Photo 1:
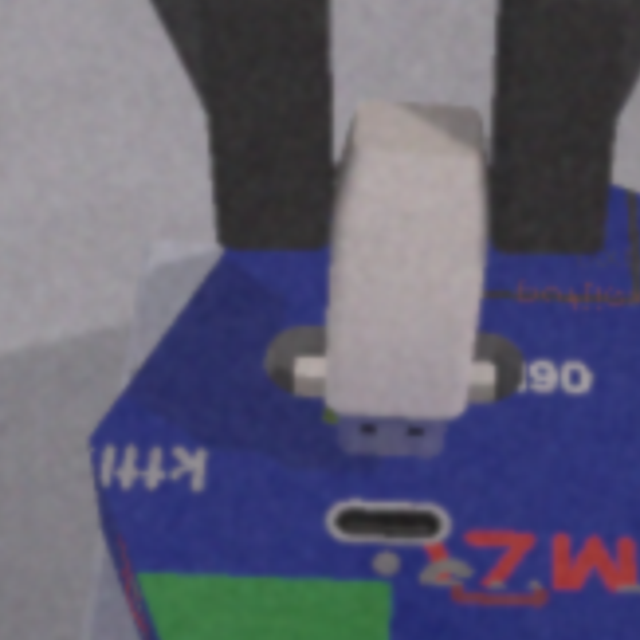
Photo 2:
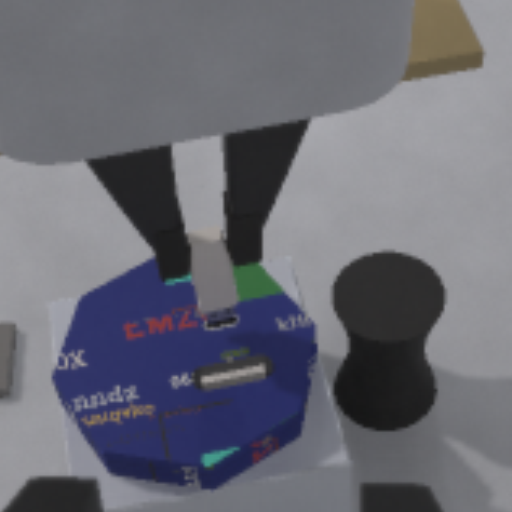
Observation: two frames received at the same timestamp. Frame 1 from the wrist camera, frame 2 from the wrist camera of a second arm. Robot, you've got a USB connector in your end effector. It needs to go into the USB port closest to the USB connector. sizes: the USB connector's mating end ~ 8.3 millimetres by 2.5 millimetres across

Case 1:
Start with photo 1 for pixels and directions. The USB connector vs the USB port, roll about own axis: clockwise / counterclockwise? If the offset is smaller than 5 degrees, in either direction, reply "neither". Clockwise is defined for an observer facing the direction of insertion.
neither
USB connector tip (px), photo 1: (390, 444)
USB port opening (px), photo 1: (388, 523)
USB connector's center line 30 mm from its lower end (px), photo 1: (415, 164)
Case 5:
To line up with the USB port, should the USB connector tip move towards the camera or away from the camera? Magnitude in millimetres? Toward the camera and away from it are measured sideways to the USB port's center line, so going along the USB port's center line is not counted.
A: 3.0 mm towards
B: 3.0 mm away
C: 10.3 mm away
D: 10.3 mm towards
A
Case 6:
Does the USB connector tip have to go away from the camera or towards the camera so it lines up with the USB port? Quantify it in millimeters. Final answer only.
Towards, 3.0 mm
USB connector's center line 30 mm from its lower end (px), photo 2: (206, 244)
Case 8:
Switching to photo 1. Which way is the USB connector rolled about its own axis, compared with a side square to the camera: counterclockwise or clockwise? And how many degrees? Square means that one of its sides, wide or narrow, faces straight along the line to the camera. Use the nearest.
Counterclockwise, 3 degrees
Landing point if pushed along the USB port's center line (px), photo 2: (223, 330)
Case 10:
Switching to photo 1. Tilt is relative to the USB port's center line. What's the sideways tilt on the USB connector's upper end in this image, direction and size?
Right, 2°
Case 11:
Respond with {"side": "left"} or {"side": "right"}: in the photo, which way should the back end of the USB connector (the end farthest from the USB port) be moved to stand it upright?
{"side": "left"}
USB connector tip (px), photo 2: (221, 317)
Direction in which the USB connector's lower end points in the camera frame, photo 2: [0.06, 0.70, 0.71]
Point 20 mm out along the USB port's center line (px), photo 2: (214, 276)
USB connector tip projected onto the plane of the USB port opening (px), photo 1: (388, 493)
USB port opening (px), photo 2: (220, 322)
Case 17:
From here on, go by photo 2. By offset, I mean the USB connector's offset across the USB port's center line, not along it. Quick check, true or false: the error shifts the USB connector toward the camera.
True
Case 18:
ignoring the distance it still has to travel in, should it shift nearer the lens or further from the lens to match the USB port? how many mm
further from the lens, 3.0 mm
